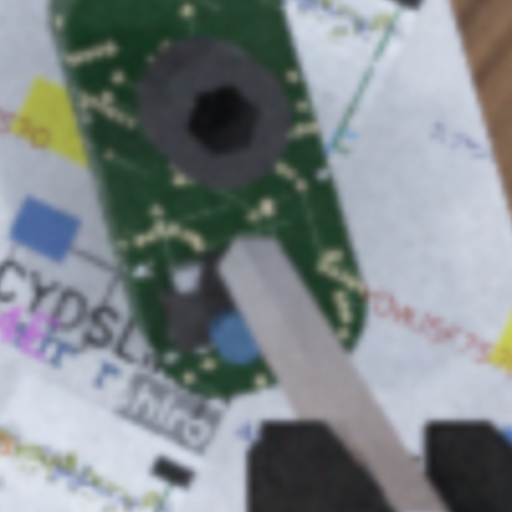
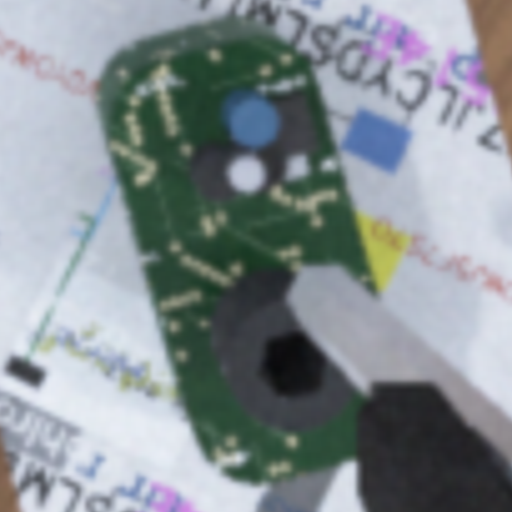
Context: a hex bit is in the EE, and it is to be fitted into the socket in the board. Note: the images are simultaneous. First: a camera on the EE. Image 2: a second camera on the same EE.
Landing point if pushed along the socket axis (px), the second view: [293, 257]
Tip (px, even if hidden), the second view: [320, 295]
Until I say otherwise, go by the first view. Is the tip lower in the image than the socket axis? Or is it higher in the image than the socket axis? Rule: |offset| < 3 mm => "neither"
Lower
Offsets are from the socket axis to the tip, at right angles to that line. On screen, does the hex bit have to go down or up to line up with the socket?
Up
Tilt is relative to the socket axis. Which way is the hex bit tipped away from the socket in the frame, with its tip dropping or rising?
rising
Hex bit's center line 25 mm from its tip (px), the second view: [398, 371]
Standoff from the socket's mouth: 12.5 mm
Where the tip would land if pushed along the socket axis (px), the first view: [223, 231]
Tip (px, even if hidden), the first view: [253, 266]
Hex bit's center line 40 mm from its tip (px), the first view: [359, 450]
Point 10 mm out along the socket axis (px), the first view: [247, 143]
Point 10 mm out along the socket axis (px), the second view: [314, 401]
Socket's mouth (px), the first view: [223, 121]
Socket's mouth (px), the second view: [293, 365]
